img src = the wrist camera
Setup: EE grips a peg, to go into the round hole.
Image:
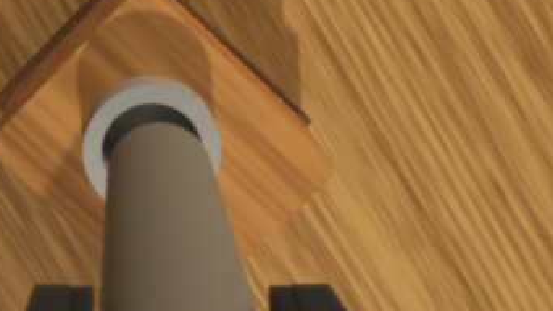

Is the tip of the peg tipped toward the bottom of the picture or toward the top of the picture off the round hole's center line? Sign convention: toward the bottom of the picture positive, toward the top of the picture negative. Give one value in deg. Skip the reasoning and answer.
1.3
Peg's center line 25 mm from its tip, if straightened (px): (167, 214)
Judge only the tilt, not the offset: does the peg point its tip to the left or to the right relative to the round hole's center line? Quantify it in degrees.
1.2° right
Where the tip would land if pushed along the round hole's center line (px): (151, 134)
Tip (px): (159, 173)
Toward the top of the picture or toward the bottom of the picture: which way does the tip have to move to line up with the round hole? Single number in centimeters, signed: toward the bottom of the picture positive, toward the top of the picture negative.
0.4
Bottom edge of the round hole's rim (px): (150, 201)
